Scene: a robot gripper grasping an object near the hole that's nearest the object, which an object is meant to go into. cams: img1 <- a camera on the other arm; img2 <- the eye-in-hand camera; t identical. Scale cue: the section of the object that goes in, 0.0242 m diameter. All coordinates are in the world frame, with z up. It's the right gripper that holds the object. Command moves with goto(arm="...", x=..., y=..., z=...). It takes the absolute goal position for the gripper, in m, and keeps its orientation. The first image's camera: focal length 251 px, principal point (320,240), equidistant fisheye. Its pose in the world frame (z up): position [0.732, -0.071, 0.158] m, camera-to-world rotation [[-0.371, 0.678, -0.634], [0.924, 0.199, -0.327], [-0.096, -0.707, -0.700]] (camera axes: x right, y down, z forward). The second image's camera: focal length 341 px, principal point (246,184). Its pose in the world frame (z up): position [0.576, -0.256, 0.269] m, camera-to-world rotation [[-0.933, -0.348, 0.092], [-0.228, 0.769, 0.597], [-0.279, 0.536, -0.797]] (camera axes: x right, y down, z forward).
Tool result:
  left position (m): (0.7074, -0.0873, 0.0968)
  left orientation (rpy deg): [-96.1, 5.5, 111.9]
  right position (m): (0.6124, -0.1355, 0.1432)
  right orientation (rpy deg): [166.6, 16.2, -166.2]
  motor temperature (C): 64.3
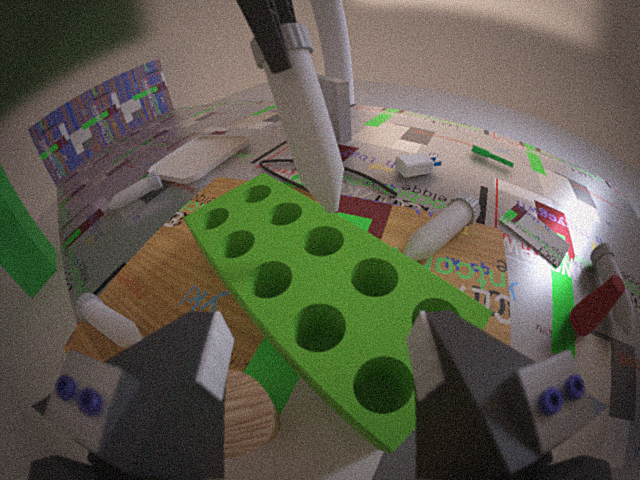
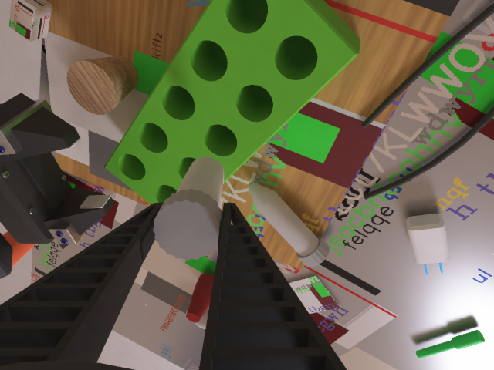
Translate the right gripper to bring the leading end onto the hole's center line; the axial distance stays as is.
goto(arm="right", x=0.6143, y=-0.1429, z=0.1432)

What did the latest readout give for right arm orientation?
[166.6, 16.2, -166.2]

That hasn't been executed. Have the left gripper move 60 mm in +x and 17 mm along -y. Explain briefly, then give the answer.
Now at (0.7074, -0.0873, 0.0968)
Move by (0.0600, -0.0170, 0.0000)
x: 0.7074 + 0.0600 = 0.7674
y: -0.0873 - 0.0170 = -0.1043
z: 0.0968 + 0.0000 = 0.0968
Answer: goto(arm="left", x=0.7674, y=-0.1043, z=0.0968)
